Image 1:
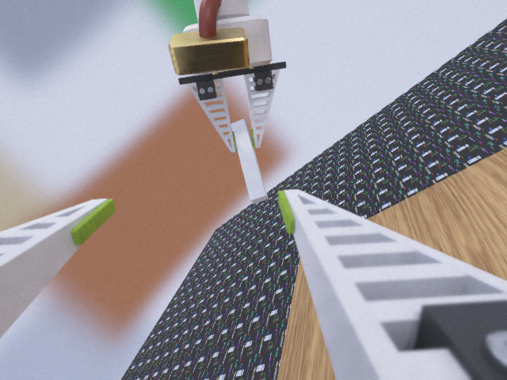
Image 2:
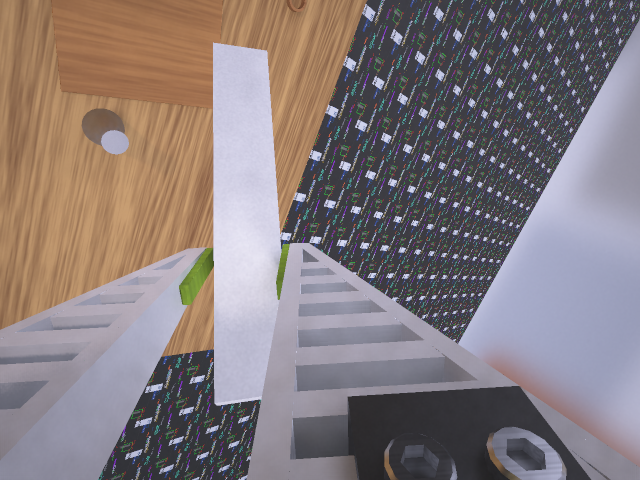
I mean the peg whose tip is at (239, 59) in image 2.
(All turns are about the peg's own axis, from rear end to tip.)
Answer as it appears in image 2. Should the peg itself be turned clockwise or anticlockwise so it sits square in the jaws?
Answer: Anticlockwise
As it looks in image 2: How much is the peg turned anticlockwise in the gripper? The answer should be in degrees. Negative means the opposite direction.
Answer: -15
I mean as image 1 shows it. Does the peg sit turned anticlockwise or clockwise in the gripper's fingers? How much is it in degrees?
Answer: Anticlockwise, 15°
